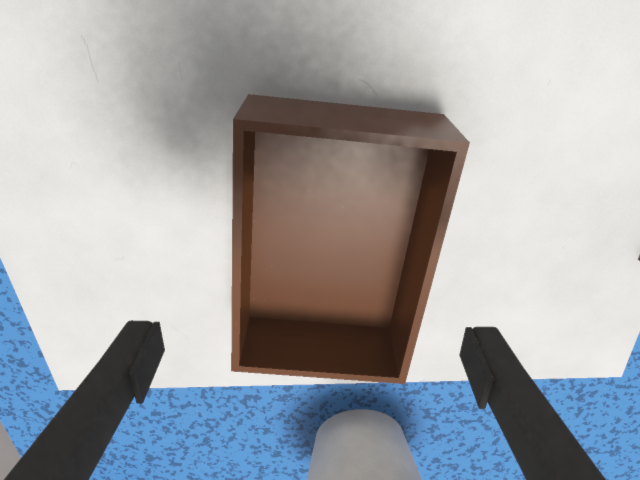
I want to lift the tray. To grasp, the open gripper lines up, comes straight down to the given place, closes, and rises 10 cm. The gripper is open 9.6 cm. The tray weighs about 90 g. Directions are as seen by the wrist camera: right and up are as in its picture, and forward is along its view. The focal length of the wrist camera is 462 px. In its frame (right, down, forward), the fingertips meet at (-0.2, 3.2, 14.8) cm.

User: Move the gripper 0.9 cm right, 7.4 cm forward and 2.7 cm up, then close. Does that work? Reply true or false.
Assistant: true

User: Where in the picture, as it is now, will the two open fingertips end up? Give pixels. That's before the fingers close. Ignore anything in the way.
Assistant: (233, 247) and (432, 251)

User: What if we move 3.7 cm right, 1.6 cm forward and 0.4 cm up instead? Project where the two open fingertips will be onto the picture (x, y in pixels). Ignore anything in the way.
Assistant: (283, 316) and (552, 320)

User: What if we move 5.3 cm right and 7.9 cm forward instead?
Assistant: (325, 302) and (519, 305)

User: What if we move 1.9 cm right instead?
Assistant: (223, 335) and (522, 340)

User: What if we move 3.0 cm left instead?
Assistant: (70, 335) and (369, 340)

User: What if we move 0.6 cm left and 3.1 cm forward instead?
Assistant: (174, 318) and (421, 323)

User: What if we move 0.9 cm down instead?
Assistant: (163, 363) and (461, 368)

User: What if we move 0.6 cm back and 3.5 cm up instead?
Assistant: (156, 225) and (467, 231)

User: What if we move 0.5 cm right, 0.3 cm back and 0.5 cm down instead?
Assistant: (176, 352) and (482, 357)
